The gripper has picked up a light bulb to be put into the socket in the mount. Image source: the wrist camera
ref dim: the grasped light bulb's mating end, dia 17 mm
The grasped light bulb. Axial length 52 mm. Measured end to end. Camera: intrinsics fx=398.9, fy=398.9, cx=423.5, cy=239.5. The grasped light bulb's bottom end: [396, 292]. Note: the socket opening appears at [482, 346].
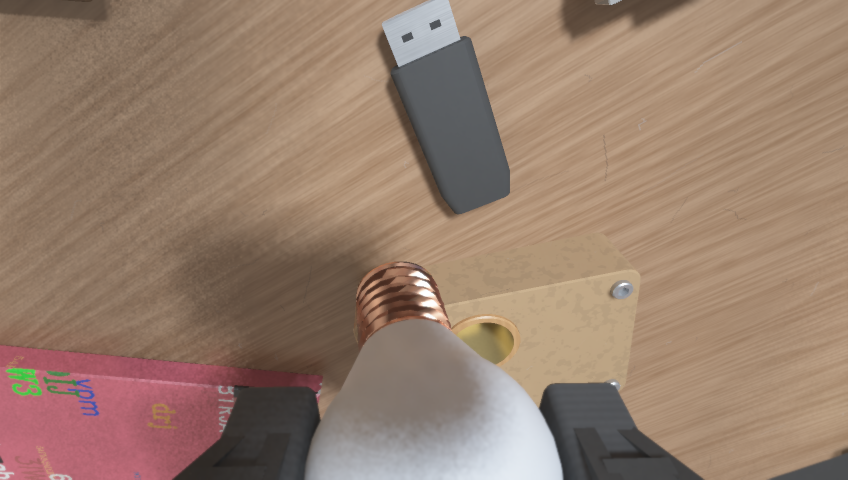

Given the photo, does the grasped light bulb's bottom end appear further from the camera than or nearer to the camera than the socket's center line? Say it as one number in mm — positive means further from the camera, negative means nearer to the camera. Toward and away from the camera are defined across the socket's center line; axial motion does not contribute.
-35.0

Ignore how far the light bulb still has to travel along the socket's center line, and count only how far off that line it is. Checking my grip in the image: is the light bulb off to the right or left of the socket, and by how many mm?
Left, 17.5 mm

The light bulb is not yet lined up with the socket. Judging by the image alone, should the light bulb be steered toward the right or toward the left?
Toward the right
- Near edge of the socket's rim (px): [479, 323]
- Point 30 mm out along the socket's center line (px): [510, 451]
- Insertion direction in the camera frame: [-0.08, -0.53, 0.84]
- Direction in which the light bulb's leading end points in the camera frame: [-0.18, -0.53, 0.83]
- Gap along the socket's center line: 13.1 mm
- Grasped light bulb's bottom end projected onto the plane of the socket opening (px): [395, 256]
